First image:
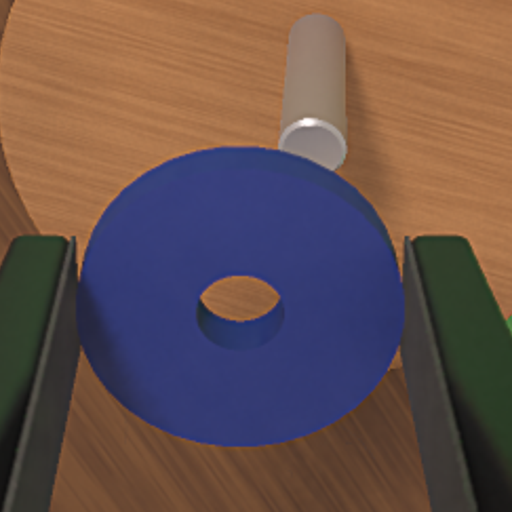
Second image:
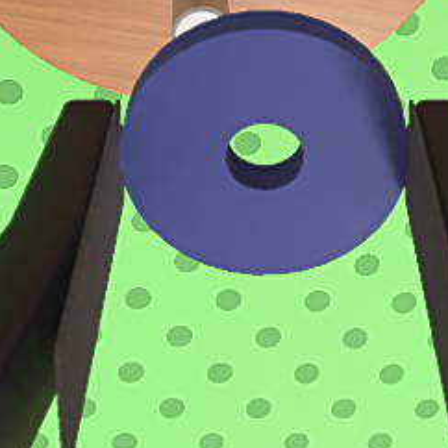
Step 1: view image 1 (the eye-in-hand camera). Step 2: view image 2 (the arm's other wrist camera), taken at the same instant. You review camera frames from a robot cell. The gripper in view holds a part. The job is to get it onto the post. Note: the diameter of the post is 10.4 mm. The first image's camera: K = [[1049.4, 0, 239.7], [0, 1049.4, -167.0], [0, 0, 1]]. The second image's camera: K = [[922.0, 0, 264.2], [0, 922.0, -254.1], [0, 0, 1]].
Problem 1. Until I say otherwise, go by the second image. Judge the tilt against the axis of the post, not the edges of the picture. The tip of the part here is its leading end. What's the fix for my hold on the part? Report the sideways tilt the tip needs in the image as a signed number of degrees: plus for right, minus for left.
-5°
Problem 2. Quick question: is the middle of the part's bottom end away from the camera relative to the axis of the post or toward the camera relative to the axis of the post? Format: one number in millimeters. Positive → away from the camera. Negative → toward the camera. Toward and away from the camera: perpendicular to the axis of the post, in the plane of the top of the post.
-0.6
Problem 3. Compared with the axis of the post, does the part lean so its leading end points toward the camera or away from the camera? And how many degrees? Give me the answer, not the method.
toward, 1°
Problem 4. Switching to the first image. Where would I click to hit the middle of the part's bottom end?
(240, 284)
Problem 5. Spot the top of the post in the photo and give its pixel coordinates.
(312, 151)
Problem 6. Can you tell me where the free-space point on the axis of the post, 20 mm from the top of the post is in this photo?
(308, 237)
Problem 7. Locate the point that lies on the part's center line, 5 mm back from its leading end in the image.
(240, 312)
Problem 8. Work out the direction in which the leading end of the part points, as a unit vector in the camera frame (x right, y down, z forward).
[0.00, -0.26, 0.96]
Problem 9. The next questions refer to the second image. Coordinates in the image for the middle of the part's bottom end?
(264, 132)
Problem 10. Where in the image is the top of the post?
(201, 35)
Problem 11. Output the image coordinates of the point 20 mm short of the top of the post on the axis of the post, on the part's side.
(204, 106)
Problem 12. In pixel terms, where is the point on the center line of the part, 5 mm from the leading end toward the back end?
(264, 156)
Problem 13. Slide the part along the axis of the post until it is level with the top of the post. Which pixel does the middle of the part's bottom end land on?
(249, 26)
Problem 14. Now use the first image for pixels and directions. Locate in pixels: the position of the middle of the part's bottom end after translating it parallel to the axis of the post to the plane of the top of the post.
(256, 155)
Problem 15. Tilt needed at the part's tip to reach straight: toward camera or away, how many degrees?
Toward, 2°
